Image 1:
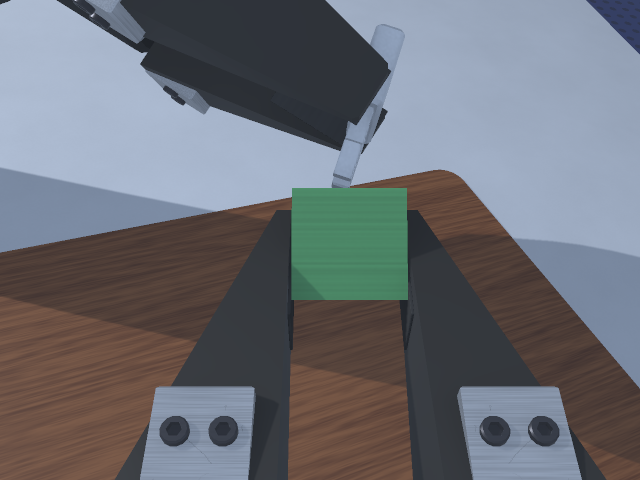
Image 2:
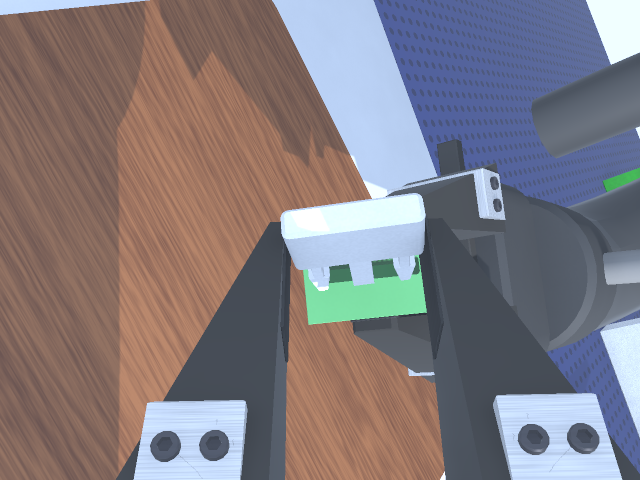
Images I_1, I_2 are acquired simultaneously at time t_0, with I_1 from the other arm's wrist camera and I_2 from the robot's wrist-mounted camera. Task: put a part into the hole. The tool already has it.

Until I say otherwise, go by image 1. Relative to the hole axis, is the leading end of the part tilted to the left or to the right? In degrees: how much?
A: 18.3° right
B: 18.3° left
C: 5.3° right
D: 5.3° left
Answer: B

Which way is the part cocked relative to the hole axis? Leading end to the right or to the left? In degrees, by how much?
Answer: left, 18.3°

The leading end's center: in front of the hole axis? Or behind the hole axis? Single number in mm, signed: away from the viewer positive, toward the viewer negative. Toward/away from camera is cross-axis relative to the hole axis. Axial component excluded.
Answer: 1.5

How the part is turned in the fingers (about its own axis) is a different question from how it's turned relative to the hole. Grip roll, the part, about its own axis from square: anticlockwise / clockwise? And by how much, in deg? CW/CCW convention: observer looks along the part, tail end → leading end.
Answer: anticlockwise, 4.0°

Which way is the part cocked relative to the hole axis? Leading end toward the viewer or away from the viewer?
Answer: toward

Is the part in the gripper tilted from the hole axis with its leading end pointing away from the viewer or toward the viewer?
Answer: toward
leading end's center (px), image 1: (339, 188)
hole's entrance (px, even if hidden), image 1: (348, 200)
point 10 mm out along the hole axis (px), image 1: (348, 160)
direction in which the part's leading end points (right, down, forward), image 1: [-0.32, 0.94, -0.16]
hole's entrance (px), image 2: (367, 270)
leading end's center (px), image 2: (363, 277)
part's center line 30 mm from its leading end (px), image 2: (354, 229)
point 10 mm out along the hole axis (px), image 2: (369, 267)
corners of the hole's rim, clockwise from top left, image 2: (315, 266), (418, 255), (420, 273), (317, 284)
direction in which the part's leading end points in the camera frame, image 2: [0.13, 0.43, 0.90]
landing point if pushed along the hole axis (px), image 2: (362, 278)
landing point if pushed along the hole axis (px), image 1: (339, 201)

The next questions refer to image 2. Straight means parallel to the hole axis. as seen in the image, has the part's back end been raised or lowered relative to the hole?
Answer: it's been raised.

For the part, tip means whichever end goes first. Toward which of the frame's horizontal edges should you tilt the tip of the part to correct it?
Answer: Toward the top edge
